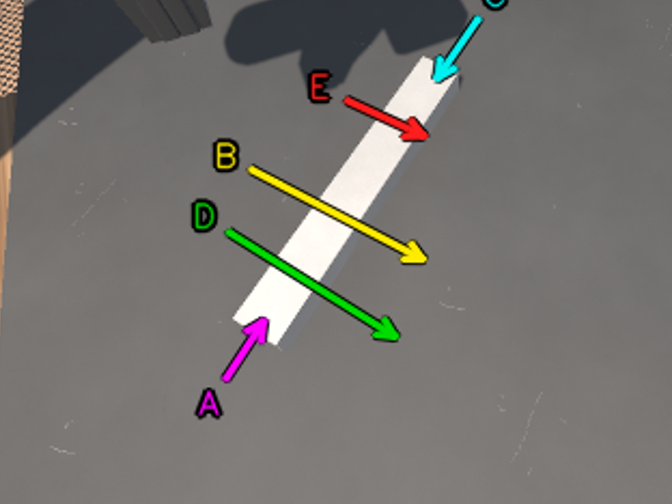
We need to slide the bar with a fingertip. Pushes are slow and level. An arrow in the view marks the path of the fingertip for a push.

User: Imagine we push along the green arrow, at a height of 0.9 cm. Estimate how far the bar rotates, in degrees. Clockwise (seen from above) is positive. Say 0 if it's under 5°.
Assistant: -42
